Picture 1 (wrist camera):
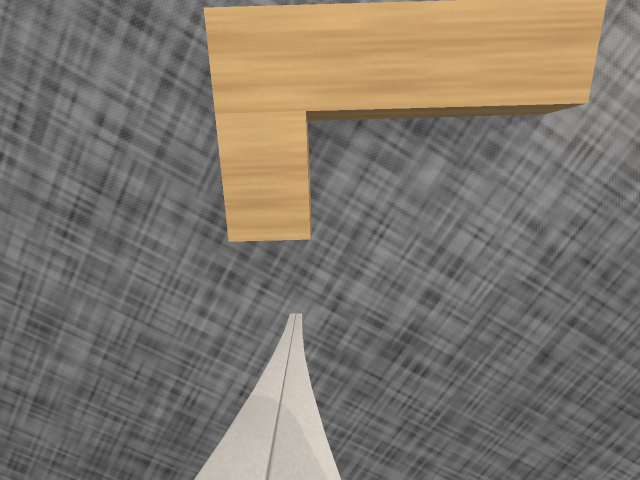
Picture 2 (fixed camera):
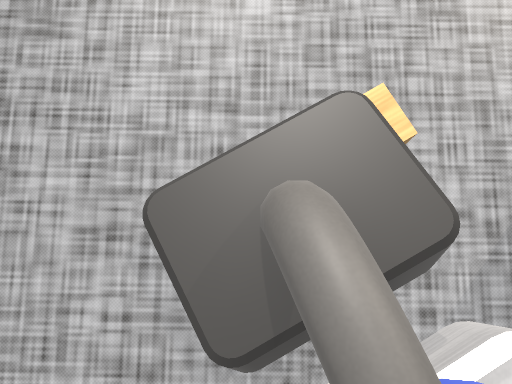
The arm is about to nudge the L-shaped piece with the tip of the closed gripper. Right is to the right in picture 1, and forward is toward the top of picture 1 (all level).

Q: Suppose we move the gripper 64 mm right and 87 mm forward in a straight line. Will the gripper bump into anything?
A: Yes
